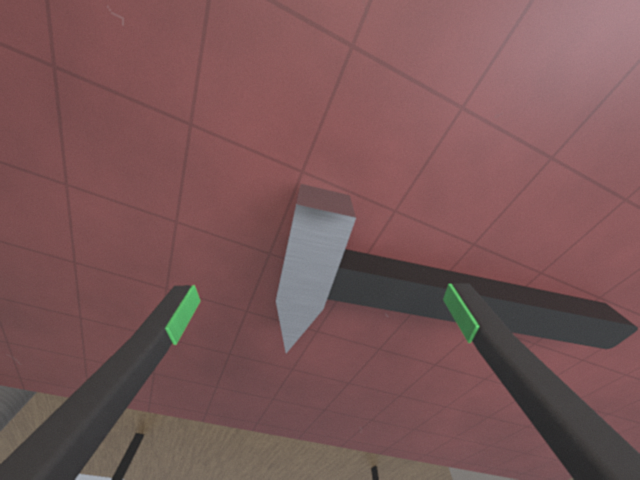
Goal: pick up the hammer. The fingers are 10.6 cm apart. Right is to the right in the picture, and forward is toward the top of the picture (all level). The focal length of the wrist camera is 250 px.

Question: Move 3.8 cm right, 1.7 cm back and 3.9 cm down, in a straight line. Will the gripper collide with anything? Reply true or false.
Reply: true

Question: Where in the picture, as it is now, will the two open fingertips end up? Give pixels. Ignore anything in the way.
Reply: (296, 267) and (474, 266)
